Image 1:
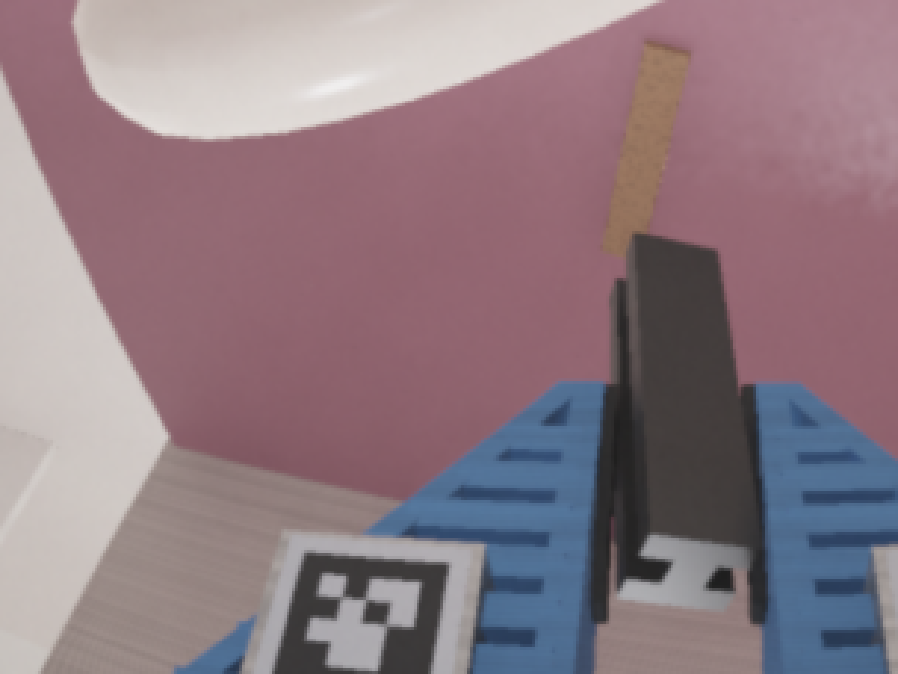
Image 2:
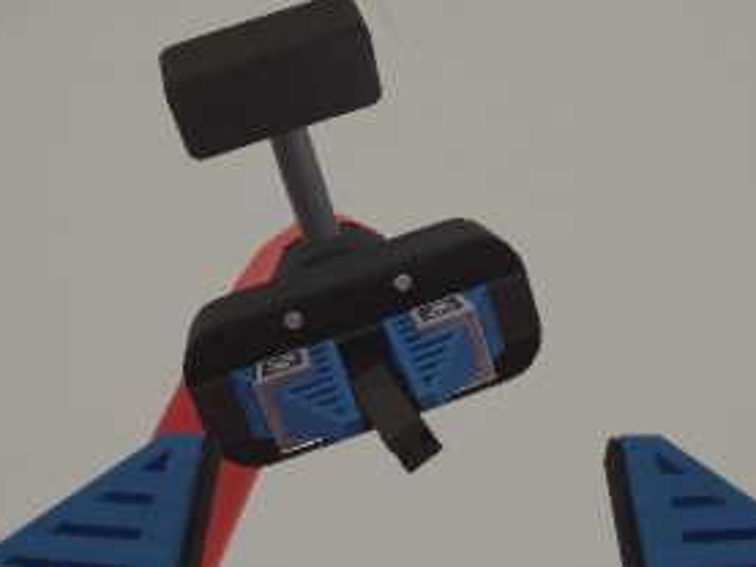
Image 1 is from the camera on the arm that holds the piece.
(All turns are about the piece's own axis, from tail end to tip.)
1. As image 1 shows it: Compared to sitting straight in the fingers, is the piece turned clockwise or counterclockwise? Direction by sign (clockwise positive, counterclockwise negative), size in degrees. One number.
+18
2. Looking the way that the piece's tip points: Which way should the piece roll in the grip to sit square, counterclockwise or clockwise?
Counterclockwise
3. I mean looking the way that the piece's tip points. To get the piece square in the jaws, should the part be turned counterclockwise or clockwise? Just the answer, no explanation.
Counterclockwise
